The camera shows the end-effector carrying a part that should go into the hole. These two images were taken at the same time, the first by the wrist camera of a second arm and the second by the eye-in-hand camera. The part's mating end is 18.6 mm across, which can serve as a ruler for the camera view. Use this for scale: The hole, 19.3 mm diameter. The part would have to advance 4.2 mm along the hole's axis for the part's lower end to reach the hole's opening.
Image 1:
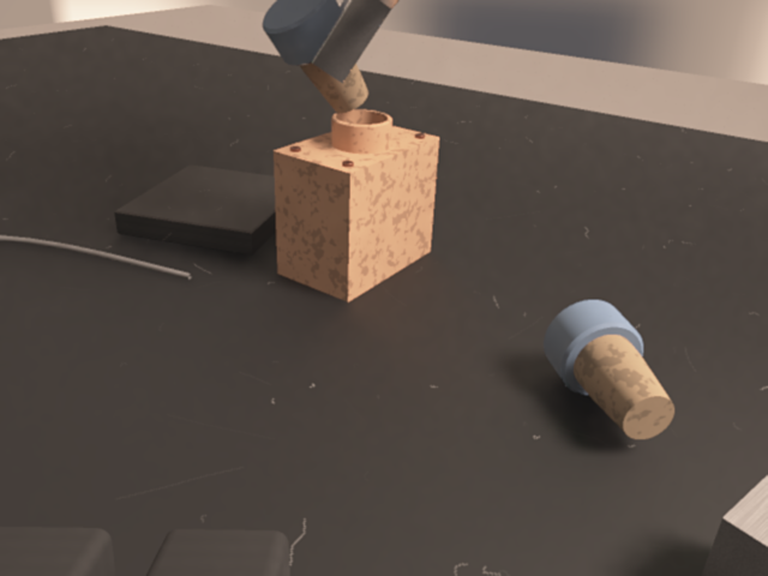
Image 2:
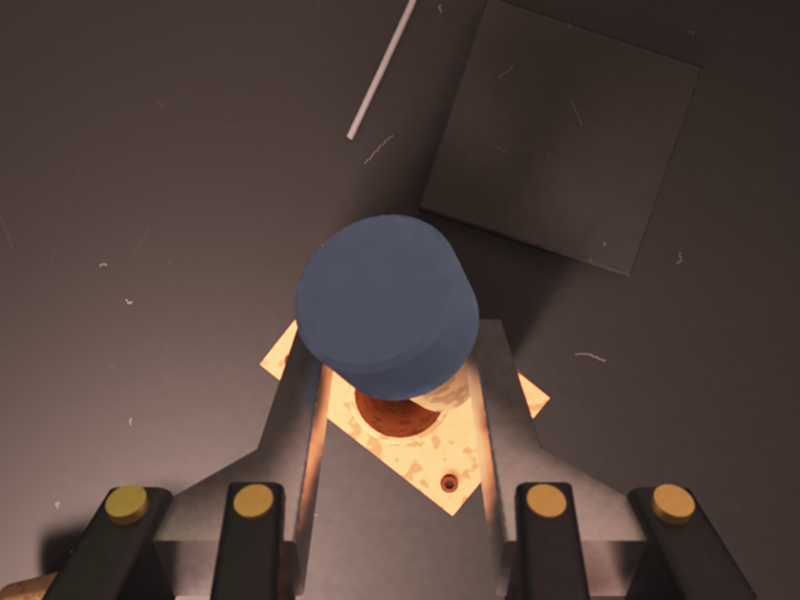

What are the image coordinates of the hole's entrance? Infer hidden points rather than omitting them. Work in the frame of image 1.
(362, 117)
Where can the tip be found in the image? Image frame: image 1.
(350, 99)
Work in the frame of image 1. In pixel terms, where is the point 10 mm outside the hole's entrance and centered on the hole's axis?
(362, 89)
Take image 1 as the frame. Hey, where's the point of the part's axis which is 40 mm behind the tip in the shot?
(295, 8)
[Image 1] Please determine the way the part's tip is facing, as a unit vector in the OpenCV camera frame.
[0.42, 0.58, 0.70]
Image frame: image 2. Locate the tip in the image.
(442, 377)
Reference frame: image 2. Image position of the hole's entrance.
(400, 392)
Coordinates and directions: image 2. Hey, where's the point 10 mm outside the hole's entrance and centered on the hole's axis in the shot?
(400, 403)
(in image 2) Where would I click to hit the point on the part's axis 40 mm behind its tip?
(374, 290)
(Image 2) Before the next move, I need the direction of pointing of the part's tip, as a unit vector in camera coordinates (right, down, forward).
[0.31, 0.43, 0.85]
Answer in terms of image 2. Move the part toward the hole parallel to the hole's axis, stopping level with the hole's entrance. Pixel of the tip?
(441, 373)
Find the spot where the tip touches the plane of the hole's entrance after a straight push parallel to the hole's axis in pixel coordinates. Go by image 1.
(350, 110)
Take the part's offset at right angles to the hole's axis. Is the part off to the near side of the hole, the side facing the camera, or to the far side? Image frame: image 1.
far
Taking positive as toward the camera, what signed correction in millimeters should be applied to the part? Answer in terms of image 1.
+8.5 mm
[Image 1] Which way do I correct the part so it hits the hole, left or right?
right
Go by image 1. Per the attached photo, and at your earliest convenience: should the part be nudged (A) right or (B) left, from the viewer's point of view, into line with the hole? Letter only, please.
A
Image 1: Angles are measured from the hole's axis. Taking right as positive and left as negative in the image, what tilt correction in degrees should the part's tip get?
-28°
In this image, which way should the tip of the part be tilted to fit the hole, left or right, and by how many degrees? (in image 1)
Left, 28 degrees
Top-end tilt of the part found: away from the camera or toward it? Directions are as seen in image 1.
The top end is tilted 21° toward the camera.
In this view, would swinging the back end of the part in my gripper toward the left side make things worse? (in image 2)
Yes
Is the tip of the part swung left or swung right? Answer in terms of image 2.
It's swung right.
